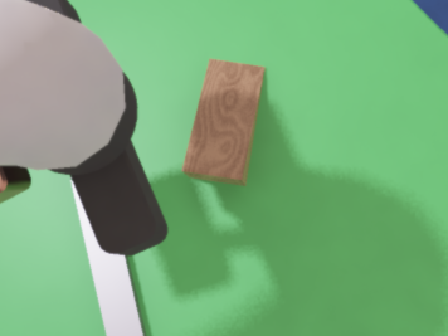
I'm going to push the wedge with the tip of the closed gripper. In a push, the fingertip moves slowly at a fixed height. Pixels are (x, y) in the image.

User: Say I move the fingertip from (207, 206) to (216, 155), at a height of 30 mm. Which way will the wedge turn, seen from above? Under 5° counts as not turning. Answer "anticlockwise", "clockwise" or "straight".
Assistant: straight
